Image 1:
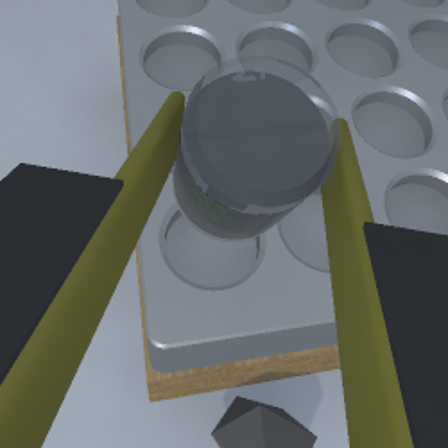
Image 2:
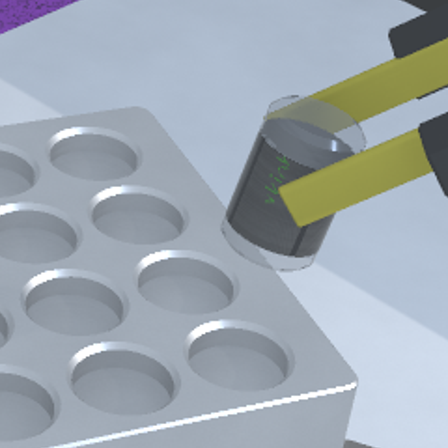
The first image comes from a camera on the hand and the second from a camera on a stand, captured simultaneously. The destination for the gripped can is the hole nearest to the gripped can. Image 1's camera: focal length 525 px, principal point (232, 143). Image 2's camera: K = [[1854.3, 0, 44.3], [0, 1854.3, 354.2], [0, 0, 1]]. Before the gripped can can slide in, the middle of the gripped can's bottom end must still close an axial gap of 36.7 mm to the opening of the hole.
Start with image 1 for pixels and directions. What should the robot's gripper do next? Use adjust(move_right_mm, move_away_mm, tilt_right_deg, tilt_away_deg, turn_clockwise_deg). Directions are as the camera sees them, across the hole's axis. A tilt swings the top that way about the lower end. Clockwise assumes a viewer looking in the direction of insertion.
adjust(-1.5, 2.2, -5, 13, 0)
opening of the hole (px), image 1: (213, 237)
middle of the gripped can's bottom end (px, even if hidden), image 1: (229, 185)
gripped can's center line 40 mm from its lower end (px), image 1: (265, 124)
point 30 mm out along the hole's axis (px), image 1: (222, 189)
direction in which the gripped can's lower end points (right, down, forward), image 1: [-0.15, 0.33, 0.93]
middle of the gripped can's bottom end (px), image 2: (265, 247)
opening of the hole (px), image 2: (239, 354)
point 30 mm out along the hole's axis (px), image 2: (254, 269)
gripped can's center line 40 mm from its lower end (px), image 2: (319, 120)
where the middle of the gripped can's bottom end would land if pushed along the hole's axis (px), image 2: (246, 351)
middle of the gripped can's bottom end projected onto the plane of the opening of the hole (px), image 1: (216, 245)
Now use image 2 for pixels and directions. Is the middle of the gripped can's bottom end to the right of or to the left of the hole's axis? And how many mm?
right, 1.9 mm
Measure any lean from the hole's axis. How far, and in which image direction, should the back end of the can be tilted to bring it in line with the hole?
12° to the left
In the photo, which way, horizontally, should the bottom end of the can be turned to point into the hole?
Right
